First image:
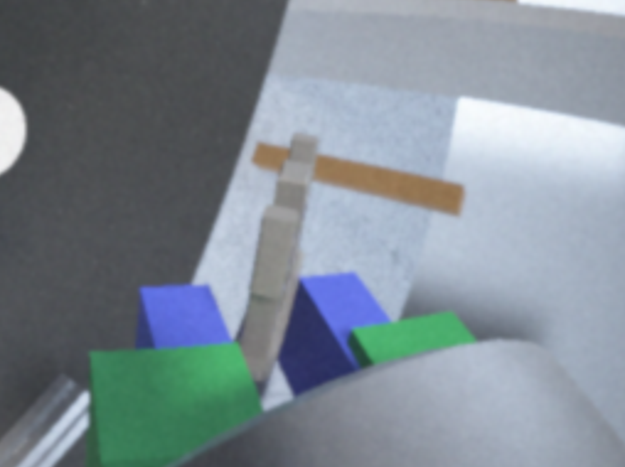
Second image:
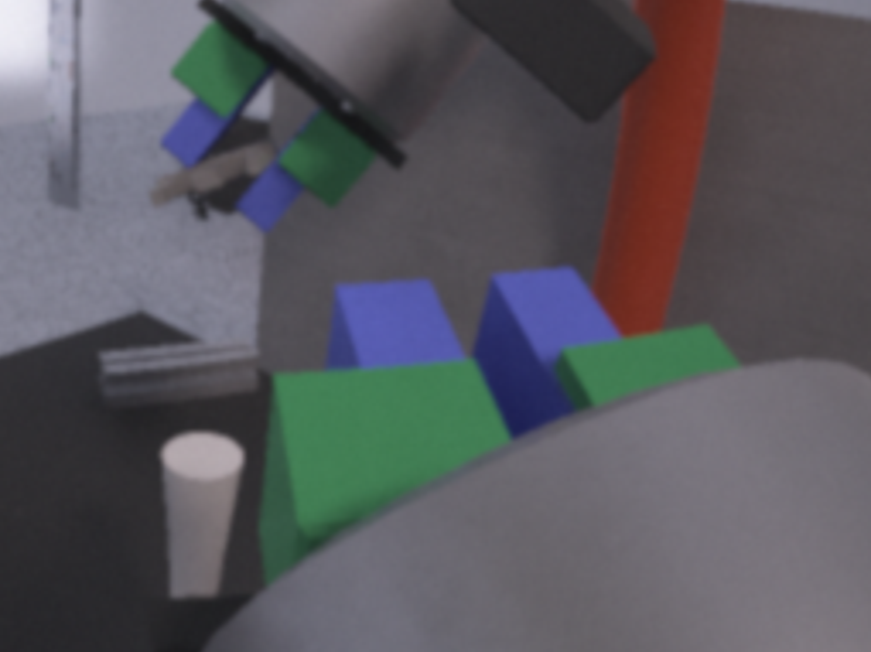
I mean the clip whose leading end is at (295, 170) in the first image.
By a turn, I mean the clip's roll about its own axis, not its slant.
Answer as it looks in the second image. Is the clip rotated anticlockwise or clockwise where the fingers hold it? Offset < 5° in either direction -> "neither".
Clockwise
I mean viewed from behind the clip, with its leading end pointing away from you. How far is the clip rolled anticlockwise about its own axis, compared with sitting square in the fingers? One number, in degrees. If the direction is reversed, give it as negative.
31.4
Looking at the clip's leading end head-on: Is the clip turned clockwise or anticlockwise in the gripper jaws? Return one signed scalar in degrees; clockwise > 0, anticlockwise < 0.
31.4
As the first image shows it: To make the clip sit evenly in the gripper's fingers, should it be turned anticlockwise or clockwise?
Anticlockwise
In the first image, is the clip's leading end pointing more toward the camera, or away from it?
Toward
